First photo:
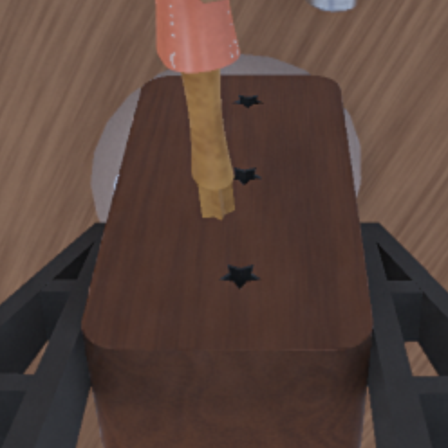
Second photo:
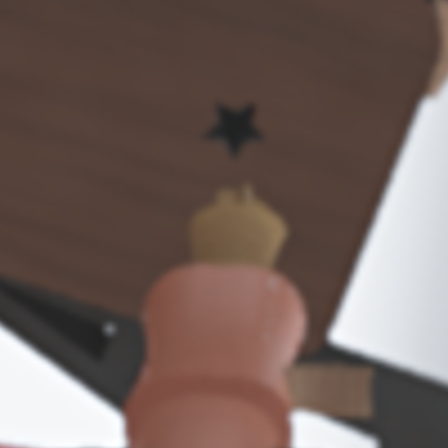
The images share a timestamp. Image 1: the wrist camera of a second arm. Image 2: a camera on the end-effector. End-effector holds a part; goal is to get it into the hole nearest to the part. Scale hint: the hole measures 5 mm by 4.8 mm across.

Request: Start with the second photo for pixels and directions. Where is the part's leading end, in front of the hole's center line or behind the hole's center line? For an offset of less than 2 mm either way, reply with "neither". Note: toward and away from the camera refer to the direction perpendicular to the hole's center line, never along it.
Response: Behind

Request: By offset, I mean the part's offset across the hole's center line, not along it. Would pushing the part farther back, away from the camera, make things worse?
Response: Yes

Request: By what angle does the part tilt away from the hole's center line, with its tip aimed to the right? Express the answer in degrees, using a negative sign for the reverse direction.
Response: +1

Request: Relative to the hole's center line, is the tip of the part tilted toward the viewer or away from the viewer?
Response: Toward

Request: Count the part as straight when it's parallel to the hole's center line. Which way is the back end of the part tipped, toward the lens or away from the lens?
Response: Away from the lens

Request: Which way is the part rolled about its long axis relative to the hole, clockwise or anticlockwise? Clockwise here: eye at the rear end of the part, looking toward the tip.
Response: Anticlockwise
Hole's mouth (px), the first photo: (240, 275)
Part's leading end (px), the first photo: (217, 211)
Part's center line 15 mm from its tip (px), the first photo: (204, 106)
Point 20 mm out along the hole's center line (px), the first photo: (237, 147)
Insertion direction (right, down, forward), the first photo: [0.00, 0.83, 0.56]
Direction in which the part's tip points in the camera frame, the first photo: [0.07, 0.83, 0.55]
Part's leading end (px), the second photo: (240, 203)
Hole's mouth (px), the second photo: (234, 128)
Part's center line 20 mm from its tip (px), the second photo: (225, 305)
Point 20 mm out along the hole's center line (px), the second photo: (227, 202)
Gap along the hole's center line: 11.6 mm
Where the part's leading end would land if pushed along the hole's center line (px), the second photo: (243, 161)
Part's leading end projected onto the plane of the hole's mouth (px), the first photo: (220, 283)

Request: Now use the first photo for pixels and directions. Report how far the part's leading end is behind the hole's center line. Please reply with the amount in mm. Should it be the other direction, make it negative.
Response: -1.6
